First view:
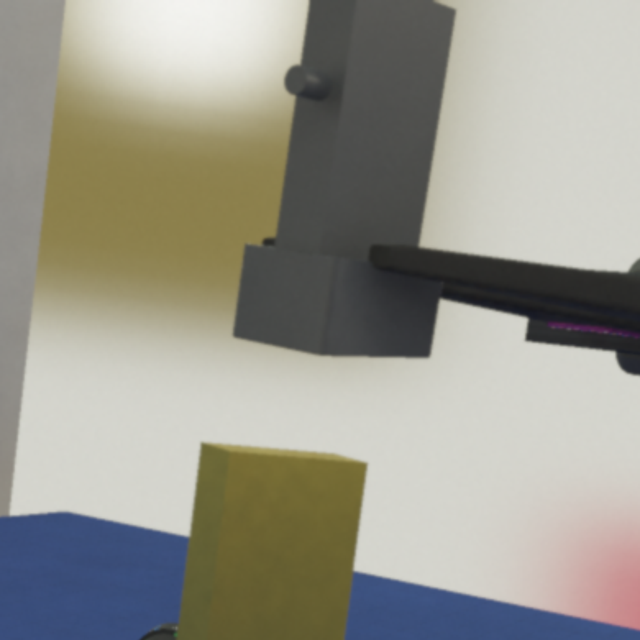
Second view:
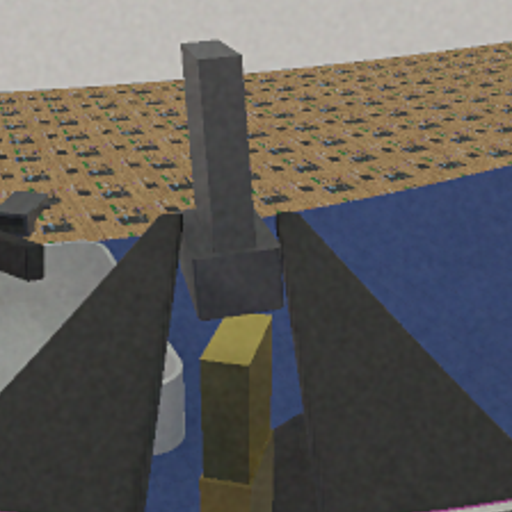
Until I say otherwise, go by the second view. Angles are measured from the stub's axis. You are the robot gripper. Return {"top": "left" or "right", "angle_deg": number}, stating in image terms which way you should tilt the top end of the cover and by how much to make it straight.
{"top": "right", "angle_deg": 4}

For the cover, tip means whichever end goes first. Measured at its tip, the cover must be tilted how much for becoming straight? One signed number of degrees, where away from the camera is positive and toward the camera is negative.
+2°

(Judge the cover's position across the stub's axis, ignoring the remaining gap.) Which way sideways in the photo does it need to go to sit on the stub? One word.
right

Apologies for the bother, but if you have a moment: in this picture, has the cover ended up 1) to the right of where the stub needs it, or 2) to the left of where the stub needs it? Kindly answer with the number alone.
2

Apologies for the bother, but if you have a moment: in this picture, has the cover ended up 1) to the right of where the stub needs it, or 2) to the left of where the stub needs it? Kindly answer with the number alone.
2

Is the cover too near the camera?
Yes

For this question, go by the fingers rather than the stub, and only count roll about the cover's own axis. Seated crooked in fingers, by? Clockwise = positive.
-11°

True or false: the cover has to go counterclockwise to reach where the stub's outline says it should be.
False.

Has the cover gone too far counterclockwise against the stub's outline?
Yes
